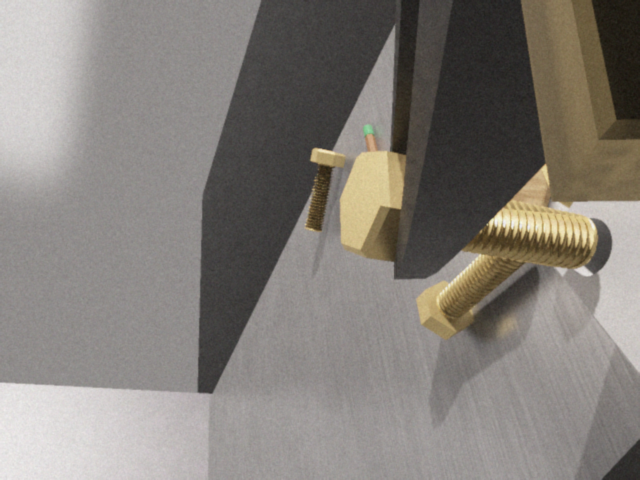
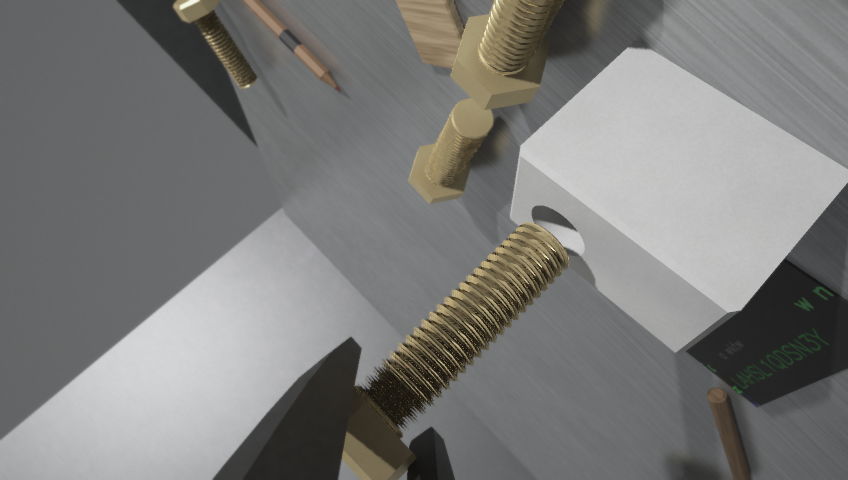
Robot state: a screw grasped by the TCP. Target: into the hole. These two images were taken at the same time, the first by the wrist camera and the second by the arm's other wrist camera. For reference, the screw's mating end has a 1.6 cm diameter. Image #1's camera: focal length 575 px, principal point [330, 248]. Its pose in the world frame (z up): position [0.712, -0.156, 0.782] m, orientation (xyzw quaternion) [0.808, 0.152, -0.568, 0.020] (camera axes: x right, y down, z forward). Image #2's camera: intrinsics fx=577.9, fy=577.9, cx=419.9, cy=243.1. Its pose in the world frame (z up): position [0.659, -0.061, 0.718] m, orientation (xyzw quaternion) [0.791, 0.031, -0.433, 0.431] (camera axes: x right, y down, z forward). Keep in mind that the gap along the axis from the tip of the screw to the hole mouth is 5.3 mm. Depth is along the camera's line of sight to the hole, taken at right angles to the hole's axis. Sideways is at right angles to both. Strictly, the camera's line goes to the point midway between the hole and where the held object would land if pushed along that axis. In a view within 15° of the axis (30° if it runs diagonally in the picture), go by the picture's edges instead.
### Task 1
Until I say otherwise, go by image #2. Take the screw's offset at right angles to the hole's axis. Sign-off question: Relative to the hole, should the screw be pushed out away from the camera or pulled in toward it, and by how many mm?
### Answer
Out away from the camera, 1.1 mm
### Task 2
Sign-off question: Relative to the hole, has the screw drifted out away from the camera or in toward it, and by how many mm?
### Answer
In toward the camera, 1.1 mm
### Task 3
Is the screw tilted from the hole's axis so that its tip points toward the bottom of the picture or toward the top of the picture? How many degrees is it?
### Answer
0°
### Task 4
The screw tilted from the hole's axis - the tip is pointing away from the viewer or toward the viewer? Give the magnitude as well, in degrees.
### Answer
0°
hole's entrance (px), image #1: [588, 246]
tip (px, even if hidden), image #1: [576, 242]
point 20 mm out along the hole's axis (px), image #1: [532, 236]
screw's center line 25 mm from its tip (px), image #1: [504, 229]
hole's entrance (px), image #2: [557, 231]
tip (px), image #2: [545, 244]
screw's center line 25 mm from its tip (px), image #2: [475, 314]
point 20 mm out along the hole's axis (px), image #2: [503, 284]
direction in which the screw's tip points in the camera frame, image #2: [0.71, -0.66, 0.25]
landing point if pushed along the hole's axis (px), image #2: [559, 230]
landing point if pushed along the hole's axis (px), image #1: [591, 245]
